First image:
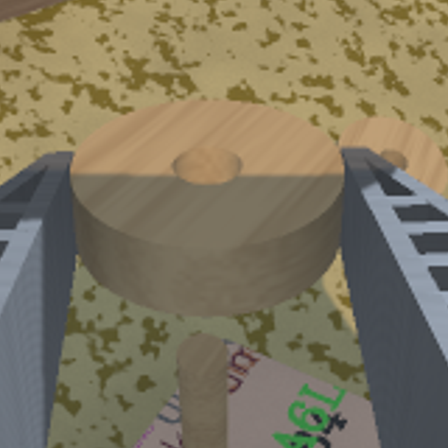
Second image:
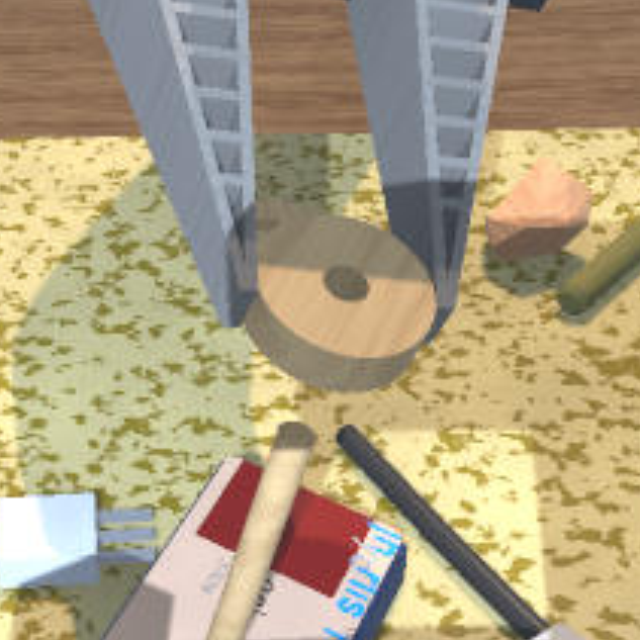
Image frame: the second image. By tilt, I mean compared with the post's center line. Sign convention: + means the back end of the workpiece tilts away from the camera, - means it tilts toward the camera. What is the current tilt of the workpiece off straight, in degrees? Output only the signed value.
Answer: -10

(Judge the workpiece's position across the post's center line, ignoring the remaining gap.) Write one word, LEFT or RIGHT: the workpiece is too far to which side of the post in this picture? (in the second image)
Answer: LEFT

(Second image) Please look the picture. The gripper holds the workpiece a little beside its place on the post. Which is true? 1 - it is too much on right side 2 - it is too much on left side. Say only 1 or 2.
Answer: 2

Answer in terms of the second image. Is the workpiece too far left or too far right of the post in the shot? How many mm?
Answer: Left, 1 mm

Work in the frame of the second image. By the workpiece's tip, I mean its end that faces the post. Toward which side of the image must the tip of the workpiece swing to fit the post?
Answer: Right
